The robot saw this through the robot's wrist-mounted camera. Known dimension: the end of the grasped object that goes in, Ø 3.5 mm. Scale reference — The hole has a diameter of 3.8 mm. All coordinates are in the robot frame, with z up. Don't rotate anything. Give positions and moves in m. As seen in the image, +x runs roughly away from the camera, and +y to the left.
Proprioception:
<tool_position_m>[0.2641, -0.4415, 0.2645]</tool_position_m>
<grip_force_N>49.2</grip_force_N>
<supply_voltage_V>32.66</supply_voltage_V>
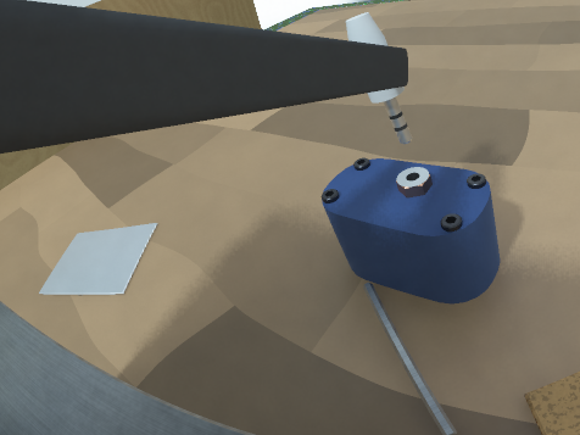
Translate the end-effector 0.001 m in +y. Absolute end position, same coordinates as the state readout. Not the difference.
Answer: [0.2641, -0.4405, 0.2645]
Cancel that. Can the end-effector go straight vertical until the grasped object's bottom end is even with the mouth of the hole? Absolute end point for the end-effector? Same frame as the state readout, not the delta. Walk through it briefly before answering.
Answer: Now at [0.2641, -0.4415, 0.2645]
Move by [0.0000, 0.0000, -0.0107]
x: 0.2641 + 0.0000 = 0.2641
y: -0.4415 + 0.0000 = -0.4415
z: 0.2645 - 0.0107 = 0.2538
=> [0.2641, -0.4415, 0.2538]
